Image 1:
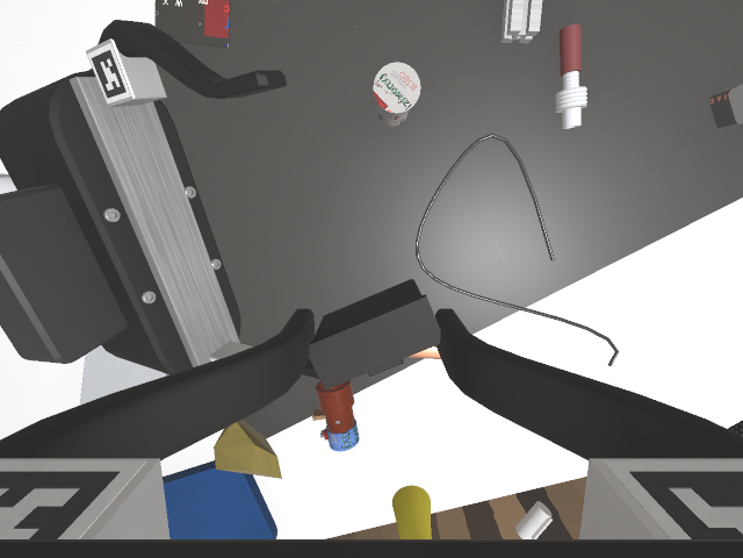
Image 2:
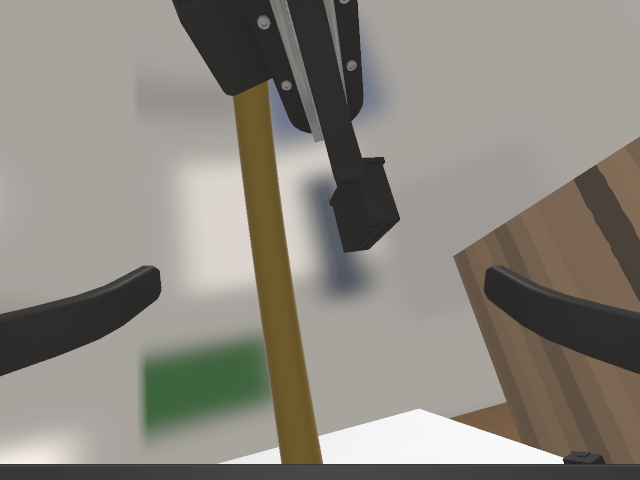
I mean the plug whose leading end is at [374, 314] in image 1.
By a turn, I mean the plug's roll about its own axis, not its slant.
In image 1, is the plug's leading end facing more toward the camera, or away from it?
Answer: Away
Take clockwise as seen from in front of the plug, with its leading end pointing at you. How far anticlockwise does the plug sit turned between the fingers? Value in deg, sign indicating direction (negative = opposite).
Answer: -23
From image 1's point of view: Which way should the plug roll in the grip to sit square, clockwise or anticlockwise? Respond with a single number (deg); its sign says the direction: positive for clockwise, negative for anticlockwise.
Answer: 23
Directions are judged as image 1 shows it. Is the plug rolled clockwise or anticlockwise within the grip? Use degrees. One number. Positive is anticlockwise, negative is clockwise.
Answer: 23
